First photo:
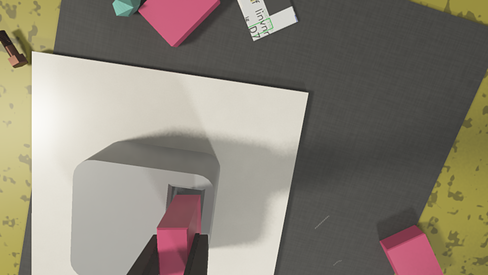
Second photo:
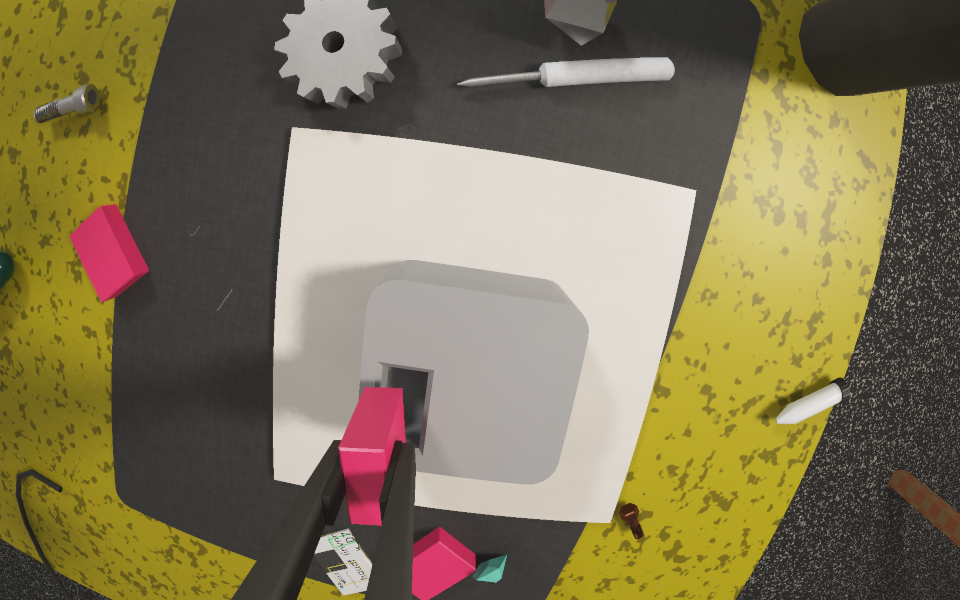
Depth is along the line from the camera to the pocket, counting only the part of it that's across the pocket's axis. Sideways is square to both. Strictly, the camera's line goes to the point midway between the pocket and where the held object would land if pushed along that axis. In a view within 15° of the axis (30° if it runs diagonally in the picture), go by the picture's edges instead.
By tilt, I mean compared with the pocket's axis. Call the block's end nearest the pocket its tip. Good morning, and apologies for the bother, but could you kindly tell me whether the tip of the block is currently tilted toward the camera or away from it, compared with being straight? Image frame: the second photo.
Toward
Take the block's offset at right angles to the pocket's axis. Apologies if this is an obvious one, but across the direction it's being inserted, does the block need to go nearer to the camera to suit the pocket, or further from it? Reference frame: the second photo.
nearer
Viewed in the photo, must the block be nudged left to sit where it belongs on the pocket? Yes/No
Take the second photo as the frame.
No
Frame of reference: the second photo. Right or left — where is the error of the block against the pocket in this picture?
Left
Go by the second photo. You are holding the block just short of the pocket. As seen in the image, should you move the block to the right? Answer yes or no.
Yes
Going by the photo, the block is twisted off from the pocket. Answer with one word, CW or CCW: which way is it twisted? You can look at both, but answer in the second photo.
CCW
